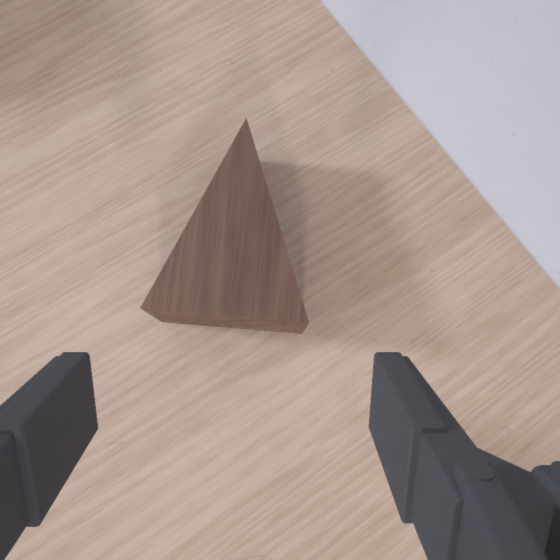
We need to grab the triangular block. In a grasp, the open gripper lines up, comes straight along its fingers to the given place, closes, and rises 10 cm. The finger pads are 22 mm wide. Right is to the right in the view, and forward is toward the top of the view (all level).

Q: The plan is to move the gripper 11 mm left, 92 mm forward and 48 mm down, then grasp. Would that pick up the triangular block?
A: Yes.

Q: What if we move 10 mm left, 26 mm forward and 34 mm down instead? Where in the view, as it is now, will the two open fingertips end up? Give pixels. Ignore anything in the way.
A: (107, 318) and (320, 319)

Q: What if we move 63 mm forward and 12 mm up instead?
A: (100, 168) and (369, 170)

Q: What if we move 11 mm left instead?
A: (55, 391) and (332, 391)

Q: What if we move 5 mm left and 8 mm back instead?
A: (73, 419) and (353, 418)
